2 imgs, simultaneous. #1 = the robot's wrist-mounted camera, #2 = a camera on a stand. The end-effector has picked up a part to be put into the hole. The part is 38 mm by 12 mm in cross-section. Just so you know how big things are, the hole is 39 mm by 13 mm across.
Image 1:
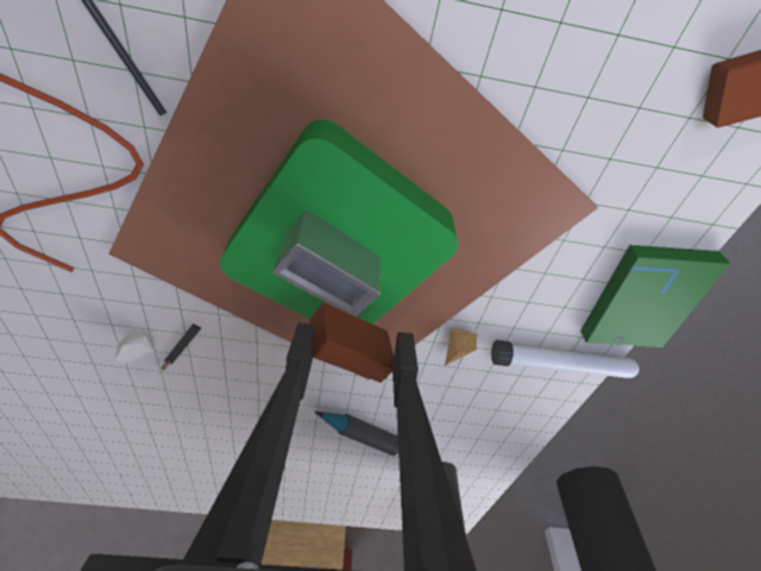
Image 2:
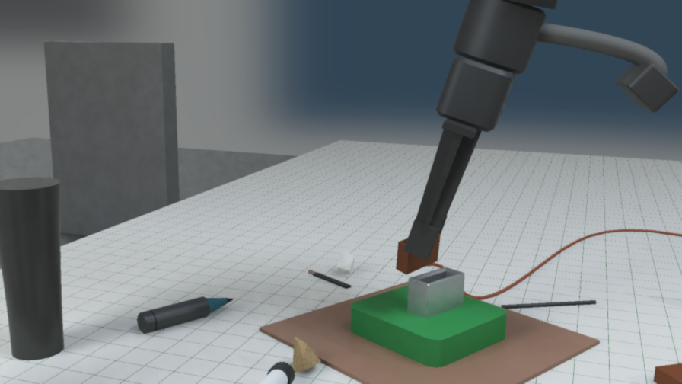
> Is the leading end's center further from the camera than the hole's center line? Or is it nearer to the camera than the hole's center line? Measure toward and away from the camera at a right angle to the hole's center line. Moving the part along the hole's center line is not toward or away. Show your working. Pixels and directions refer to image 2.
Image 2: leading end at [416, 265], hole at [436, 275]
Image 1: leading end at [349, 323], hole at [327, 283]
Let g be the gap along the axis, d the offset away from image 2's camera, and s the offset to the right in image 2
s ≈ -16.9 mm
In image 2 it looks 6.9 mm out along the axis: 0.95 g + 0.31 d = 6.9
In image 1 it looks 13.7 mm across the axis (right is positive): -0.97 d - 0.24 s = 13.7
Solving: g = 10.5 mm, d = -9.9 mm
Answer: nearer
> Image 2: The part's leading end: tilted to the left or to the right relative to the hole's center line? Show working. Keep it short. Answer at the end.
Leading end at [416, 265]
10 mm back along its center line: [418, 255]
If it were straight, that would be at [417, 254]
The difference has a component of 0.7 px to the right
At about 1.23 px/mm, that's 0.7 / 1.23 = 0.6 mm
Its back end leans asin(0.6 / 10) = 3° that way, so its leading end points to the left
Answer: left
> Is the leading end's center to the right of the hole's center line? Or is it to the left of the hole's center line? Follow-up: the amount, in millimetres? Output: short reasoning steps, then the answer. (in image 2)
Leading end at [416, 265], hole at [436, 275]
Gap along the axis ≈ 10.6 mm
Pushed straight in, it lands at [416, 278]
Its miss has a component of 20.4 px to the left
Scale that way ≈ 1.21 px/mm
Offset = 20.4 / 1.21 = 16.9 mm
Answer: left, 16.9 mm
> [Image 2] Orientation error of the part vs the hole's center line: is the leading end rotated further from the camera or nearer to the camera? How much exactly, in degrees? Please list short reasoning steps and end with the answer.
If it were straight, the part would be seen about 72° from end-on
It's seen about 62° from end-on
Its back end leans 72 - 62 = 10° nearer to the camera, so its leading end points further from the camera
Answer: further, 10 deg
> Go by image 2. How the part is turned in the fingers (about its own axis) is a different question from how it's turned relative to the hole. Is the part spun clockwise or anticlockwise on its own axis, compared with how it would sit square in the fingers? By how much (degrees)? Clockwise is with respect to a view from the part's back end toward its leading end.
clockwise, 31 deg
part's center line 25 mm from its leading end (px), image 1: [355, 362]
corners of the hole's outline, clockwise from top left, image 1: [299, 254], [367, 295], [352, 309], [285, 271]
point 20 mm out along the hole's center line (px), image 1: [322, 313]
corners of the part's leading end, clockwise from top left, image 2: [397, 269], [426, 257], [435, 261], [406, 274]
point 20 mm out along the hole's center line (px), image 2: [437, 252]
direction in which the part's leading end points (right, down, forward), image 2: [-0.05, 0.92, 0.39]
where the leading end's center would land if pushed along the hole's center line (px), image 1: [351, 308]
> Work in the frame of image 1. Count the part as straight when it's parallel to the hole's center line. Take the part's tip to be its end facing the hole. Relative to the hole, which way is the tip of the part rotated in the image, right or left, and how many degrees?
Left, 10 degrees
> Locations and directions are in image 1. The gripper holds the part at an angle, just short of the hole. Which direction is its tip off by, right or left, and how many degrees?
Left, 10 degrees
